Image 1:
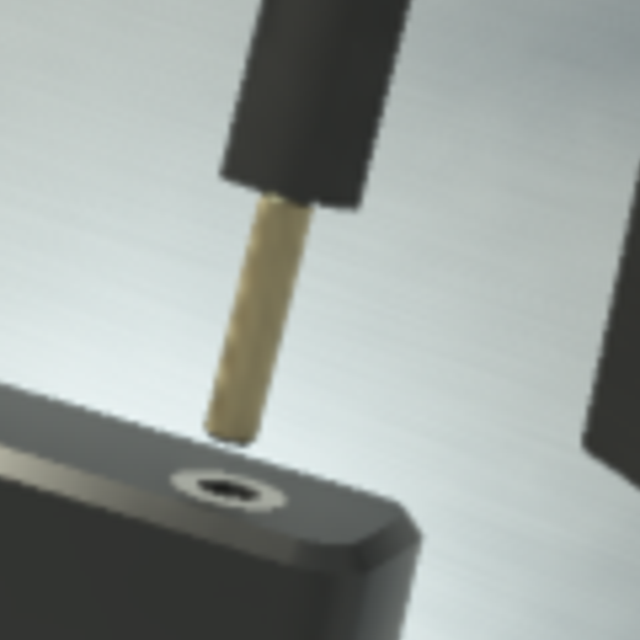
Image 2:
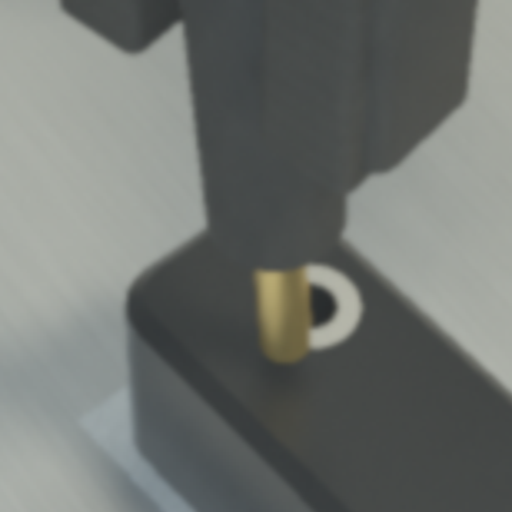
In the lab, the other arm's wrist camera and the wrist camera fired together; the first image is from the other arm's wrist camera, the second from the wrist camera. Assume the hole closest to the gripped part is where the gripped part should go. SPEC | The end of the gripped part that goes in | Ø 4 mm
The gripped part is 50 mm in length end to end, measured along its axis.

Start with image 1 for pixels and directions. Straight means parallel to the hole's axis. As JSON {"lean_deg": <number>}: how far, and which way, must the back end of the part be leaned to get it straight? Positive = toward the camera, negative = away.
{"lean_deg": 4}
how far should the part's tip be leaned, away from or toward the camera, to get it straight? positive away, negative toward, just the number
+4°
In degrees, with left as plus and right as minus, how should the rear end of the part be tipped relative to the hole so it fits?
+2°
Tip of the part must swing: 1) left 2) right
2
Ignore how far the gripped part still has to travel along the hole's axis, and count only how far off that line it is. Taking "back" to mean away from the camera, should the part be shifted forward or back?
forward
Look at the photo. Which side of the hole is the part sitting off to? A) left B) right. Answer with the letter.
A
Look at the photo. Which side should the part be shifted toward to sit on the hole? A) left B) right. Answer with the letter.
B
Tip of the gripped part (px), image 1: [228, 441]
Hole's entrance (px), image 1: [228, 490]
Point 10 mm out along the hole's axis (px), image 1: [256, 350]
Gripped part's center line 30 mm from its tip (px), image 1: [330, 24]
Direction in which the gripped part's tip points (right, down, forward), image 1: [-0.23, 0.96, 0.15]
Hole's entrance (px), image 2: [310, 306]
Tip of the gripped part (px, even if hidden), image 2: [286, 344]
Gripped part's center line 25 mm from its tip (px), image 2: [272, 154]
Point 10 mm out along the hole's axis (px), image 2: [315, 231]
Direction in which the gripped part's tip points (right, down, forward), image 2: [0.05, 0.54, 0.84]
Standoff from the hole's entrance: 0.0020 m
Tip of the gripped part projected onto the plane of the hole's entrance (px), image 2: [285, 359]
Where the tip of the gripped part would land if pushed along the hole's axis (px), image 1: [222, 468]
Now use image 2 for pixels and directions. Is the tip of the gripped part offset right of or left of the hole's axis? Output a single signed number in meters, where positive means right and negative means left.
-0.0017
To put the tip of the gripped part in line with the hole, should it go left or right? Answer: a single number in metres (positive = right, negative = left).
0.0017
